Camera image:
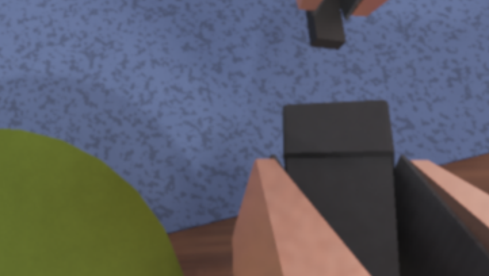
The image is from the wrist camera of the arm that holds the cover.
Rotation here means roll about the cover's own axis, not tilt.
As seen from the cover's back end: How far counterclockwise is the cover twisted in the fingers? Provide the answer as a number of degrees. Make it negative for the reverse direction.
24
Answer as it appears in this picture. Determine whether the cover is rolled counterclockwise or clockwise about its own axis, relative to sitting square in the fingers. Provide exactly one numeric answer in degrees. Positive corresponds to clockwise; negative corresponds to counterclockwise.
-24
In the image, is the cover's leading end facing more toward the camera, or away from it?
away
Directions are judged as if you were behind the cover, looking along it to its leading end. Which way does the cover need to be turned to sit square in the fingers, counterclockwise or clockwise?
clockwise
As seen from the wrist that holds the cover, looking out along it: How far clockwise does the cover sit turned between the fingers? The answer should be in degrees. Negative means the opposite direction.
-24
